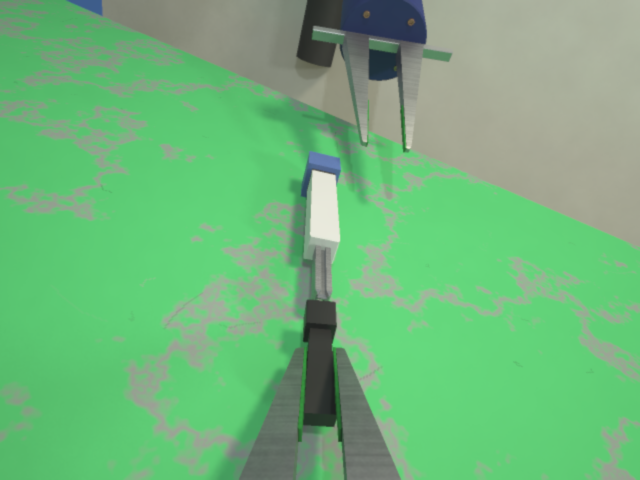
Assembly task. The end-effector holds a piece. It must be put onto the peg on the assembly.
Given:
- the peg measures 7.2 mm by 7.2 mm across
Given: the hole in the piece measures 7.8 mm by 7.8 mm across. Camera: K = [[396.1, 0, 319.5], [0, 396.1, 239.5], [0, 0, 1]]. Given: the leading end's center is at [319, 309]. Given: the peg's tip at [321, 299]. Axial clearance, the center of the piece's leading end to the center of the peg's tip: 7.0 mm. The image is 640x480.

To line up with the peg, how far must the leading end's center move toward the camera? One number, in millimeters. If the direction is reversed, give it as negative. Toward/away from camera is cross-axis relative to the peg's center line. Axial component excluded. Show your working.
Leading end at [319, 309], peg at [321, 299]
Gap along the axis ≈ 7.0 mm
Pushed straight on, it lands at [319, 297]
Its miss has a component of 1.5 px toward the camera
Scale that way ≈ 1.81 px/mm
Offset = 1.5 / 1.81 = 0.8 mm
Answer: -0.8
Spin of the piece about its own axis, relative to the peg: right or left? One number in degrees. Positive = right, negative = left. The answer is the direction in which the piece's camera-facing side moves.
-6
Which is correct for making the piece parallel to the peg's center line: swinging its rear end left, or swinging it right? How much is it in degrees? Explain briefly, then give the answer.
Leading end at [319, 309]
30 mm back along its center line: [319, 377]
If it were straight, that would be at [319, 374]
The difference has a component of 0.1 px right
At about 3.01 px/mm, that's 0.1 / 3.01 = 0.0 mm
Its rear end leans asin(0.0 / 30) = 0° that way
Answer: 0°
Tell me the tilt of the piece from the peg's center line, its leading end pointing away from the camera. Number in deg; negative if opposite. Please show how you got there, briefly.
Leading end at [319, 309]
30 mm back along its center line: [319, 377]
If it were straight, that would be at [319, 374]
The difference has a component of 3.5 px away from the camera
At about 1.89 px/mm, that's 3.5 / 1.89 = 1.9 mm
Its rear end leans asin(1.9 / 30) = 4° that way, so its leading end points toward the camera
Answer: -4
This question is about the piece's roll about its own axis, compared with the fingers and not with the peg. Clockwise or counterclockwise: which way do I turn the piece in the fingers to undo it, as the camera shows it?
counterclockwise
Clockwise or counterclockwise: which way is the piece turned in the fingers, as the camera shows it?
clockwise
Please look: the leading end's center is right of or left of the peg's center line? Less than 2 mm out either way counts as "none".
none
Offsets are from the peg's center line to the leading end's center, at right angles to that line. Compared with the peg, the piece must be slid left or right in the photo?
Right
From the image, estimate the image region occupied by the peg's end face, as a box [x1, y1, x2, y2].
[314, 294, 329, 303]
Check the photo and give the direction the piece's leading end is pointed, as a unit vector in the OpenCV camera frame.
[0.00, -0.62, 0.79]
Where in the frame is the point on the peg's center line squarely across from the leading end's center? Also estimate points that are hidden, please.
[321, 311]
